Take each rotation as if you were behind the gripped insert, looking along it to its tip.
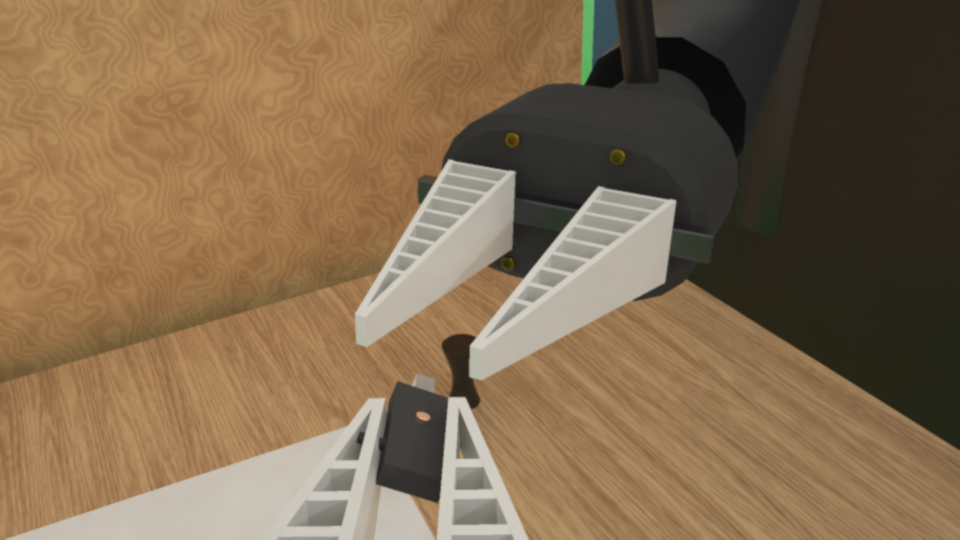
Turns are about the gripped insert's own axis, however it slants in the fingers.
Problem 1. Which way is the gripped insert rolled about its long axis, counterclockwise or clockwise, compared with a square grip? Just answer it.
clockwise
